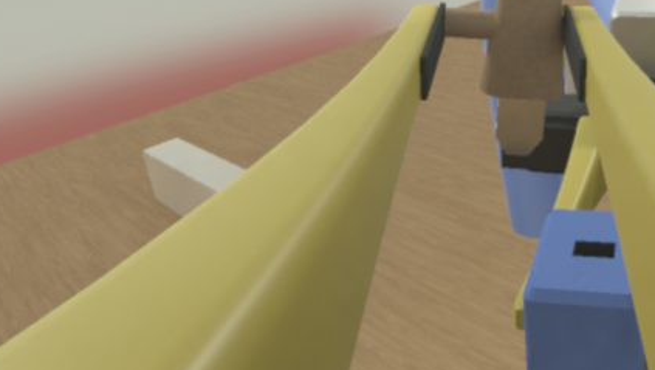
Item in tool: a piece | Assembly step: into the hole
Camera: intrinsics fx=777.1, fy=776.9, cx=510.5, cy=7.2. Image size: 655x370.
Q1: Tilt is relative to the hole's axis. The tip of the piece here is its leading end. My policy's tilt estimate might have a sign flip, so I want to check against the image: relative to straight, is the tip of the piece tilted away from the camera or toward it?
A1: The tip is tilted away from the camera.
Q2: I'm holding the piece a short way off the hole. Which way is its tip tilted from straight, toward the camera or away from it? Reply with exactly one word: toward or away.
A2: away
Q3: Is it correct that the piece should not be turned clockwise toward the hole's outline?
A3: No
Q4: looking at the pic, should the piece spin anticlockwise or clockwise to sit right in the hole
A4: clockwise
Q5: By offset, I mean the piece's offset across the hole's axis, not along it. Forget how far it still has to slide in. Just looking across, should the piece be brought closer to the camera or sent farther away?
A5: farther away
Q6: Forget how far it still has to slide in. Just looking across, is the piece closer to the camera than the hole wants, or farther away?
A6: closer
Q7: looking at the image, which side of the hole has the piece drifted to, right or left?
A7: left
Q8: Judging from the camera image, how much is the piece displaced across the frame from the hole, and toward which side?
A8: 14.9 mm toward the left
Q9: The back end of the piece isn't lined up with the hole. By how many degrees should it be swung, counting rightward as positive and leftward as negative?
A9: -7.0°
